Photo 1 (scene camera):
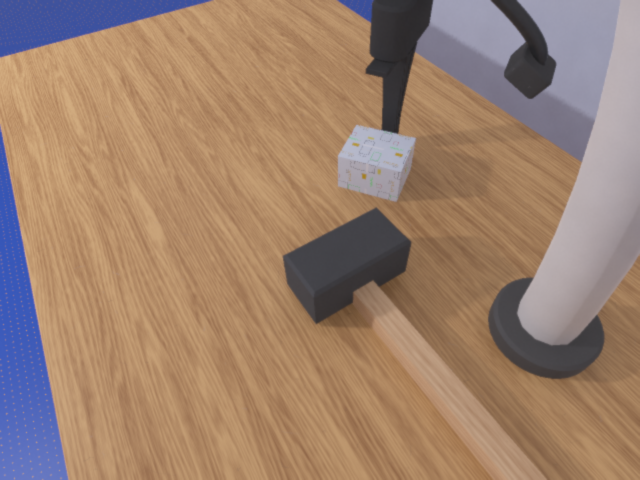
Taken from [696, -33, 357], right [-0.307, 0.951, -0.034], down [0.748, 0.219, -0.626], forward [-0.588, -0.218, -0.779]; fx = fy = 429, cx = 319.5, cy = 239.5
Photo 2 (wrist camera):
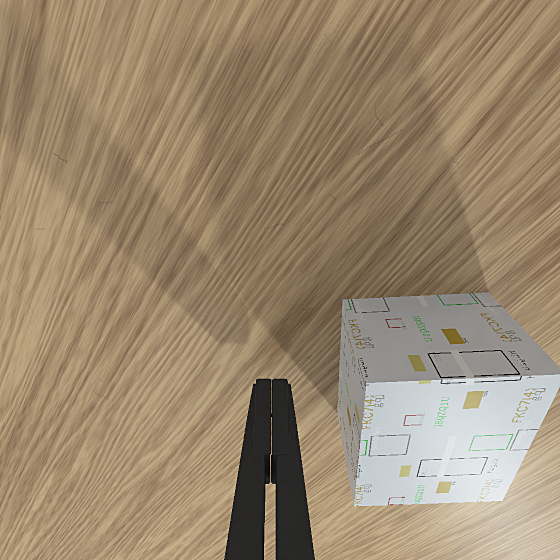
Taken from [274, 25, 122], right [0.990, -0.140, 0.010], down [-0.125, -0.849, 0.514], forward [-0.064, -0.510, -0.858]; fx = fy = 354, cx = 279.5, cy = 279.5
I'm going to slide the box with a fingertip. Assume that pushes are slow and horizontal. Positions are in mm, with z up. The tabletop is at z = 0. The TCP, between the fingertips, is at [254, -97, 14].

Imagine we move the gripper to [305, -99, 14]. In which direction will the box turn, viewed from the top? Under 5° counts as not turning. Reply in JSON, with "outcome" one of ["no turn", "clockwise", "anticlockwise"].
{"outcome": "no turn"}

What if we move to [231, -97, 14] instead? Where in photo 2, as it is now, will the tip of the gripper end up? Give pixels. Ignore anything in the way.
[220, 398]

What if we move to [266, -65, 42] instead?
[290, 390]
